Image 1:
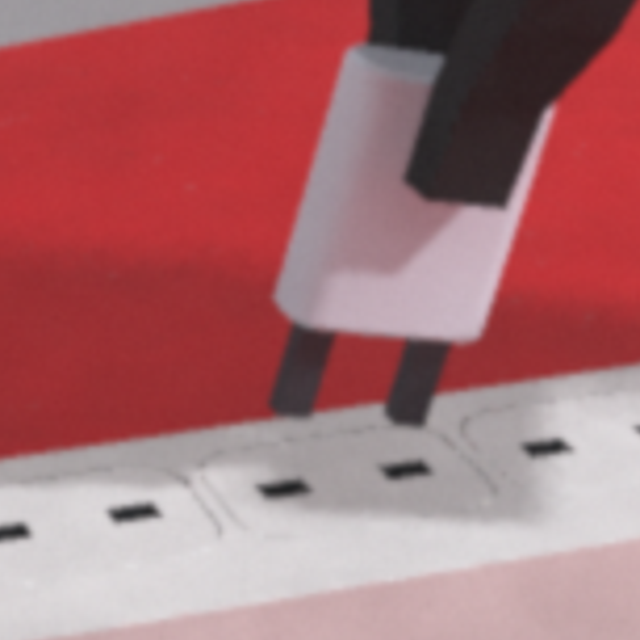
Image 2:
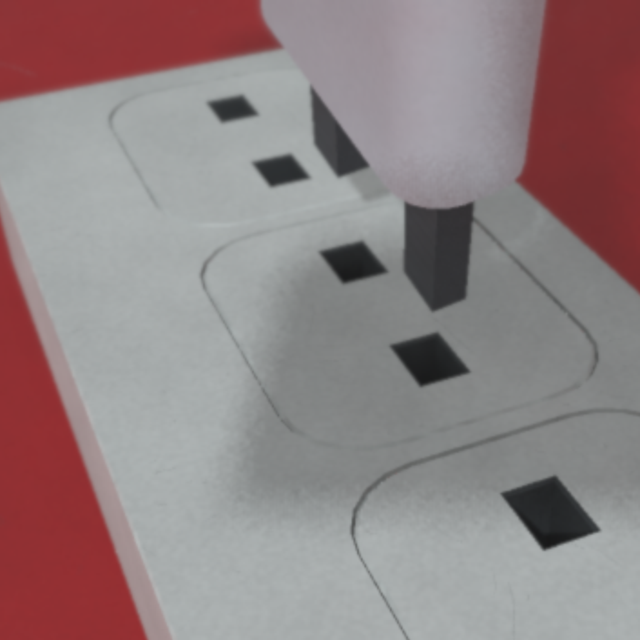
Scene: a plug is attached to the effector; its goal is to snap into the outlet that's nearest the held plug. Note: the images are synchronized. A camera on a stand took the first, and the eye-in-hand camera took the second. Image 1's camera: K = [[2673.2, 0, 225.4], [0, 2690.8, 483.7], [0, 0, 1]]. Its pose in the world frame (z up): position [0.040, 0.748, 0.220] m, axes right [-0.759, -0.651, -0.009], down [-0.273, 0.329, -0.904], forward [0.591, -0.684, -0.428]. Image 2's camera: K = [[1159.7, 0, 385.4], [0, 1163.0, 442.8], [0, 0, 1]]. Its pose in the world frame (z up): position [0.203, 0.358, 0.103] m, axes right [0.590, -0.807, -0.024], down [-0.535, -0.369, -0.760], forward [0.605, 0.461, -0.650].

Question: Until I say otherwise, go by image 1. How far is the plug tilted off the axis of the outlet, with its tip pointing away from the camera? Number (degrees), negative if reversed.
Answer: -0.8
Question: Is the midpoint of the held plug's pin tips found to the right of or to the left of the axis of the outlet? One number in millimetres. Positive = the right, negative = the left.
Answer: 0.0
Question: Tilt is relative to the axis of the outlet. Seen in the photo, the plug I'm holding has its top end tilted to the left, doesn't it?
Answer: No
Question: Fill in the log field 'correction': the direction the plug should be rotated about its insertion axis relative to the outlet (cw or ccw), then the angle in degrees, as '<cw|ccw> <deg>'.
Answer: cw 3.7
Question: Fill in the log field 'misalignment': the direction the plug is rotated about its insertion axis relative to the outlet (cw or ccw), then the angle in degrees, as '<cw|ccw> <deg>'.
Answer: ccw 3.7
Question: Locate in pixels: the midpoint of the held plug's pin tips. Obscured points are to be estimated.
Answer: (346, 417)
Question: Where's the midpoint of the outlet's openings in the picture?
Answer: (345, 479)
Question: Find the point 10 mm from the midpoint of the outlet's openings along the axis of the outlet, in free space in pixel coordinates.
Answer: (346, 425)
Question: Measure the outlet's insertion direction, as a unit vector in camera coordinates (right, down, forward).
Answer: [0.01, 0.90, 0.43]
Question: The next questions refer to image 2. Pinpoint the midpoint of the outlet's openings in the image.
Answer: (389, 307)
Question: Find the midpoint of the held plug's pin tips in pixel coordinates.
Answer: (386, 220)
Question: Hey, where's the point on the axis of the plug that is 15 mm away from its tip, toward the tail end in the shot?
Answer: (386, 111)
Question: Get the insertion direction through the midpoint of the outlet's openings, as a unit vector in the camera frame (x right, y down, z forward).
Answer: [0.02, 0.76, 0.65]
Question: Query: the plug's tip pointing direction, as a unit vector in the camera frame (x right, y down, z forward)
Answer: [0.00, 0.56, 0.83]
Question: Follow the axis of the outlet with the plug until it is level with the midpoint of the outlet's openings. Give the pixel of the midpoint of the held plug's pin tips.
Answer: (388, 307)
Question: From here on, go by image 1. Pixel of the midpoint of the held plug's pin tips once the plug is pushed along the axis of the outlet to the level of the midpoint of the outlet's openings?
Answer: (345, 479)
